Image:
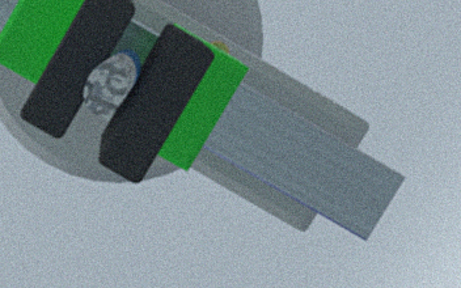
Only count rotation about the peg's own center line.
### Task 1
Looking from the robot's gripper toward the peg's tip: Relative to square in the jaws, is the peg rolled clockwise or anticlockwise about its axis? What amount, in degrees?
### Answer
Clockwise, 7 deg
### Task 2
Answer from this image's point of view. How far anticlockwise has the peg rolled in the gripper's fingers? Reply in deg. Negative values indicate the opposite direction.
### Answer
+7
